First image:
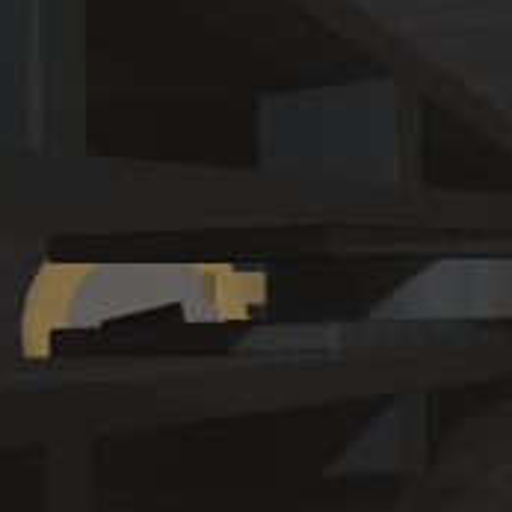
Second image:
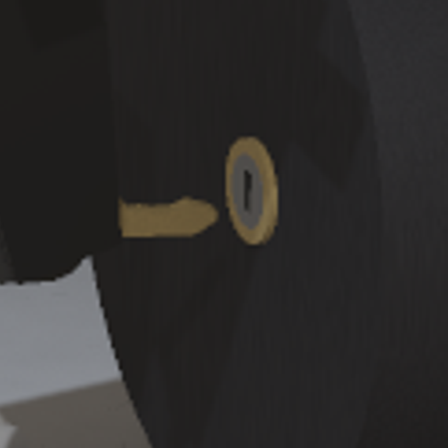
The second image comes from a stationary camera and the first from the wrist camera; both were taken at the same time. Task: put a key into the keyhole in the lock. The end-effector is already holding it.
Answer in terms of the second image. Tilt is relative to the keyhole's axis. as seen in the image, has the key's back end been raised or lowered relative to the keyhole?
it's been raised.
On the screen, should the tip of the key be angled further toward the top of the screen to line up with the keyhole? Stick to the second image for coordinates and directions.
Yes
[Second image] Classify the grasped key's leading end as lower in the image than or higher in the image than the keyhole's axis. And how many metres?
0.0029 m lower
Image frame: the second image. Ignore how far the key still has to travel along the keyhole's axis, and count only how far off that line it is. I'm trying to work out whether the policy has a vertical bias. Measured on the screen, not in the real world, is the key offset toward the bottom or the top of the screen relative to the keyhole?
Bottom
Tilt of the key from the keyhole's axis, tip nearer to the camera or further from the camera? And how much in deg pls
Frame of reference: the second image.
1 deg further
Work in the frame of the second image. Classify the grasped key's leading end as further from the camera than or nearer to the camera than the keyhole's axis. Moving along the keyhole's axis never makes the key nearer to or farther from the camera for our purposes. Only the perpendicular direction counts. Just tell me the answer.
Nearer
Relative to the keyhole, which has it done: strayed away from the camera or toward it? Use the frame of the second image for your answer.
toward
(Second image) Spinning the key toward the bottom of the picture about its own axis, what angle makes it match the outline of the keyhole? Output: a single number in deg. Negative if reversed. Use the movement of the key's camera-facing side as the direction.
-12
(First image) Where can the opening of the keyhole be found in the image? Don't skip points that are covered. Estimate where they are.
(145, 327)
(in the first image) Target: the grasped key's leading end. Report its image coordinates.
(214, 287)
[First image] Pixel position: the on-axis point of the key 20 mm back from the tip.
(361, 286)
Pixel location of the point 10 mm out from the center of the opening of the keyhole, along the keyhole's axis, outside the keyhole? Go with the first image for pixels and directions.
(214, 327)
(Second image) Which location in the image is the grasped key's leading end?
(213, 213)
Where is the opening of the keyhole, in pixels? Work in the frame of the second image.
(247, 191)
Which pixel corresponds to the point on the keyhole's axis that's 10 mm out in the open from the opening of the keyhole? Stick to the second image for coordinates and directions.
(190, 196)
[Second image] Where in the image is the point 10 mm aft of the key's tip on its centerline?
(156, 215)
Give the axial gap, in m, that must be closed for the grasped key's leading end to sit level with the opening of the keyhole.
0.0071 m
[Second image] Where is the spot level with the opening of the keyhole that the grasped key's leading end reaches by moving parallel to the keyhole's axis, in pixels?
(253, 209)
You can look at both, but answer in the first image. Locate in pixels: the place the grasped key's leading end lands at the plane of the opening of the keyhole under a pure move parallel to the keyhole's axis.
(165, 288)
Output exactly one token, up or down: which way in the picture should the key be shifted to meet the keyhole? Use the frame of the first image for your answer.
down
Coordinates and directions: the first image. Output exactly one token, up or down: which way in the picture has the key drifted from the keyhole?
up
